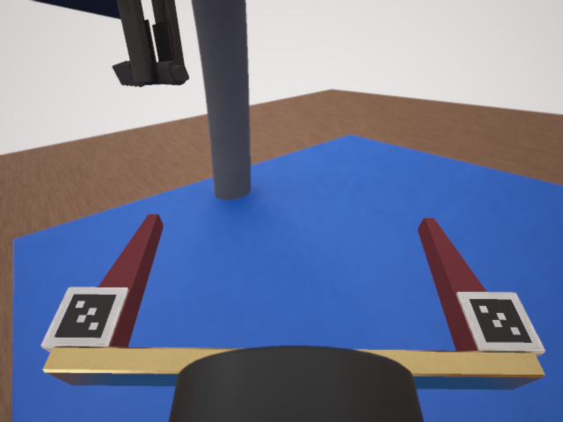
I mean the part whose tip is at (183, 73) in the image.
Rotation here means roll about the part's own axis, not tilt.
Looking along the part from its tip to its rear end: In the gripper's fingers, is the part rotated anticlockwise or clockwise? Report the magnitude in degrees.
Anticlockwise, 17 deg
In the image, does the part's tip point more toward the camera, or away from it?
Toward
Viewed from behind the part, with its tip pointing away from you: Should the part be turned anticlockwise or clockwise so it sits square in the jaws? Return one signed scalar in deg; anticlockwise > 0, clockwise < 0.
17
